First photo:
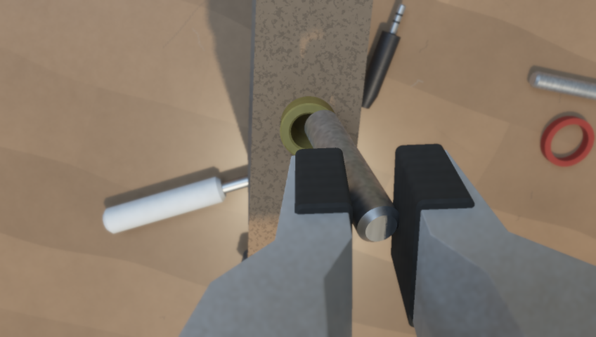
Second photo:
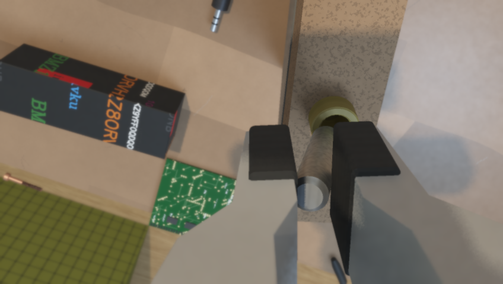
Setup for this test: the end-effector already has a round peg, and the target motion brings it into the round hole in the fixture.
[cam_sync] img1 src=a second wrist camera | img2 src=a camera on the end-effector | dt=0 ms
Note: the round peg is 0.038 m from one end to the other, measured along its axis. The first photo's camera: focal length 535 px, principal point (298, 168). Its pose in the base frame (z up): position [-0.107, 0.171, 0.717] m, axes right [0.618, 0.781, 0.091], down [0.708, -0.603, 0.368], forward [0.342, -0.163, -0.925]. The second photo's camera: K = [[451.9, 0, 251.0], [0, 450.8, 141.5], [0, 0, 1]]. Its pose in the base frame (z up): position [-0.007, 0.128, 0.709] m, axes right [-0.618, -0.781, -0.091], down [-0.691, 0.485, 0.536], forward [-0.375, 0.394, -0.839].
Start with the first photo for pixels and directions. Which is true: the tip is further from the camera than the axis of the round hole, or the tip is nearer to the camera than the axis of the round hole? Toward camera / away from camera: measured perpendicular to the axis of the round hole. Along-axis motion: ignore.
nearer

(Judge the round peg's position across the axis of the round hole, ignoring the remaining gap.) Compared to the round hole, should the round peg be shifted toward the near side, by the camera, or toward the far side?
Toward the far side, 2.2 mm.

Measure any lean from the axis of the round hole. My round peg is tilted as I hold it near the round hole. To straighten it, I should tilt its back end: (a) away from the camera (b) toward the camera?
b

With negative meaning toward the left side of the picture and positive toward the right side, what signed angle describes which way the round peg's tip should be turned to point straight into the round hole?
+12.8°
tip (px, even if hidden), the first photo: (320, 123)
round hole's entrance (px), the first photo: (309, 132)
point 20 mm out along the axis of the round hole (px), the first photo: (311, 162)
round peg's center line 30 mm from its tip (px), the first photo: (365, 200)
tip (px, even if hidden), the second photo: (326, 138)
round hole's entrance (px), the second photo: (335, 128)
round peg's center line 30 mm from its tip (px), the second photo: (313, 180)
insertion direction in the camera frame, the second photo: [0.00, -0.54, 0.84]
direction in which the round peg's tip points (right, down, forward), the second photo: [0.25, -0.32, 0.91]
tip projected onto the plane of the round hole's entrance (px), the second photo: (325, 136)
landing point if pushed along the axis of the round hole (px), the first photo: (320, 121)
